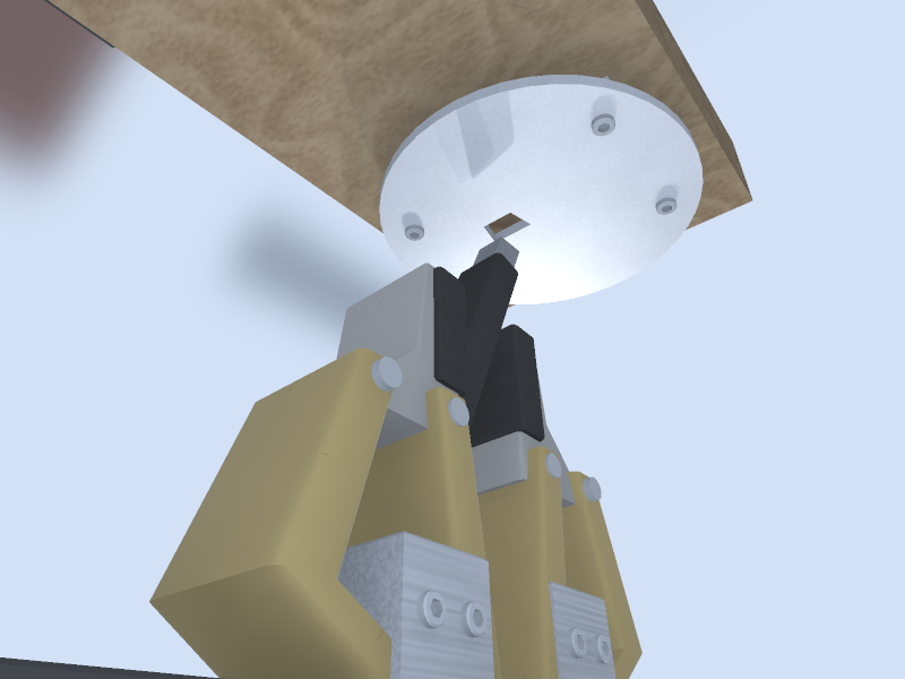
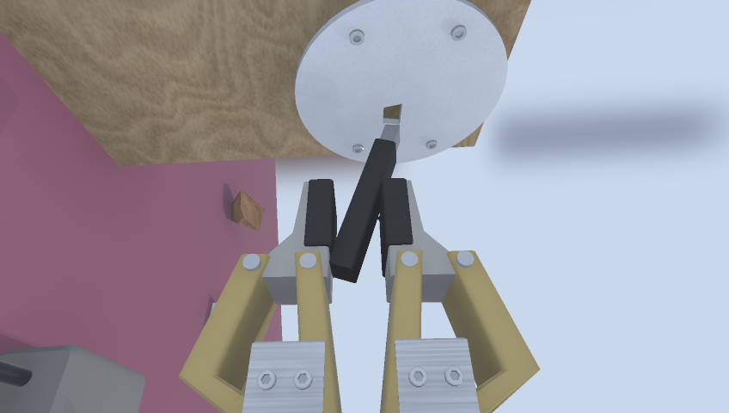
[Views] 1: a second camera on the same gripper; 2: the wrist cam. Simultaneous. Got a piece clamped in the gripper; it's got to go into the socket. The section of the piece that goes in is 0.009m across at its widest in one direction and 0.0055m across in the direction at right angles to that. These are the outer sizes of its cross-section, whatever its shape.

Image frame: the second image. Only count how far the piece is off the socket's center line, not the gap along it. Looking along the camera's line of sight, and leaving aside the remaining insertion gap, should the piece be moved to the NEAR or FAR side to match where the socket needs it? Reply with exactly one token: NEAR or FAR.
NEAR
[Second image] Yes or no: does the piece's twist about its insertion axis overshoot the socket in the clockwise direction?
No
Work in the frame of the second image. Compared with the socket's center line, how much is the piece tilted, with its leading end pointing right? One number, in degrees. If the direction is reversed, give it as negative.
+23
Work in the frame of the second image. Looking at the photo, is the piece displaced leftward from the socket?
Yes
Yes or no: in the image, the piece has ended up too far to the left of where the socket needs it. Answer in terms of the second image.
Yes
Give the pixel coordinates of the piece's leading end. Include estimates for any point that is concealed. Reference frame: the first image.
(497, 250)
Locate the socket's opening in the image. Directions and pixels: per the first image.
(505, 226)
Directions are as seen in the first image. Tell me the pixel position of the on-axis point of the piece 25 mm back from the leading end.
(471, 320)
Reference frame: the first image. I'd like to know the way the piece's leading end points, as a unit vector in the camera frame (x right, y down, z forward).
[0.27, -0.68, 0.69]
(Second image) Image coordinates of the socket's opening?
(392, 114)
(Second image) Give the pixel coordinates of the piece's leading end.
(392, 131)
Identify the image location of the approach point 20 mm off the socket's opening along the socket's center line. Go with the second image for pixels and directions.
(399, 156)
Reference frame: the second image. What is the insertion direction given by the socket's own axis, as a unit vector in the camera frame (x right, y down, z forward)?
[-0.08, -0.85, 0.53]
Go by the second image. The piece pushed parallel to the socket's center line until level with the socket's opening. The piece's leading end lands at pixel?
(390, 119)
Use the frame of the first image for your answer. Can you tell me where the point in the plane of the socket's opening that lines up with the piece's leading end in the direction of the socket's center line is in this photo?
(496, 230)
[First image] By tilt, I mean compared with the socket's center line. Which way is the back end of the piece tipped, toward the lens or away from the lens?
Toward the lens
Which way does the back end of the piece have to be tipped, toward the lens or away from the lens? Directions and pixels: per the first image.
Away from the lens
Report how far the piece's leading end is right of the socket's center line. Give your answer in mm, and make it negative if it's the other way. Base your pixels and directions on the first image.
-2.1
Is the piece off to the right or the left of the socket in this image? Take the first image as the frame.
The left
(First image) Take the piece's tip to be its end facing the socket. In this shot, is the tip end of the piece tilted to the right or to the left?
It's tilted to the right.
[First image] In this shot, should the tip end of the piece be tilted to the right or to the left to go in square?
It should be tilted to the left.
